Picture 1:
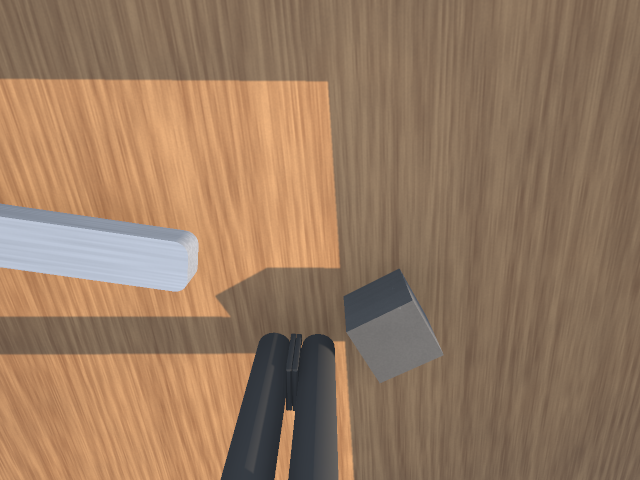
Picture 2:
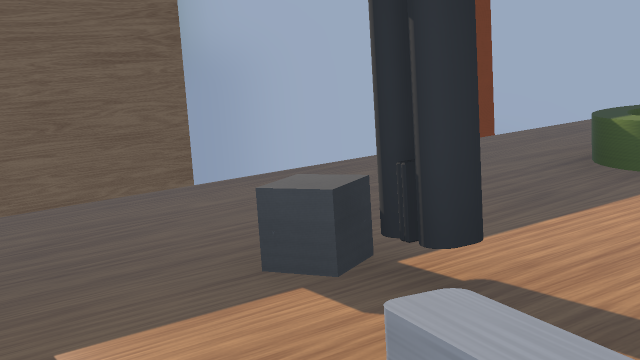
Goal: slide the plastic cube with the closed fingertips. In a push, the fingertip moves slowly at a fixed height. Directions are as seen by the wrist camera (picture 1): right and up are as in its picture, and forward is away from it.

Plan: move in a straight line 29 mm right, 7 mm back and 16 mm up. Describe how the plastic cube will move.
It slides, and turns clockwise by about 30° (seen from above).

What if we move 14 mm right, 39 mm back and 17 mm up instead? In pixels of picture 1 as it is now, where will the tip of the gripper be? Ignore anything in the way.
(333, 334)

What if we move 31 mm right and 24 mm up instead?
(372, 291)

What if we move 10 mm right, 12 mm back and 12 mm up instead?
(320, 330)
